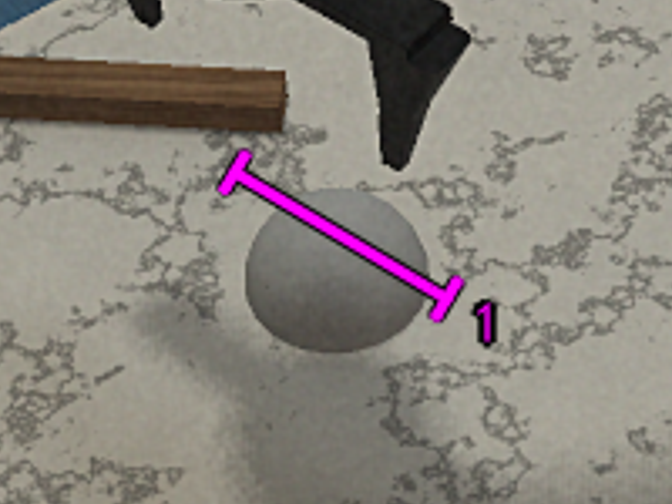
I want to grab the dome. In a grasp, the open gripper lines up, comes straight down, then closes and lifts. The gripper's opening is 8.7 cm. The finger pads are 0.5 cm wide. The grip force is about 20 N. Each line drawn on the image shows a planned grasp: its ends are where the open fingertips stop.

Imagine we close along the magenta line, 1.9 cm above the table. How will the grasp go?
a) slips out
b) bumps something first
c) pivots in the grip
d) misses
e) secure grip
a
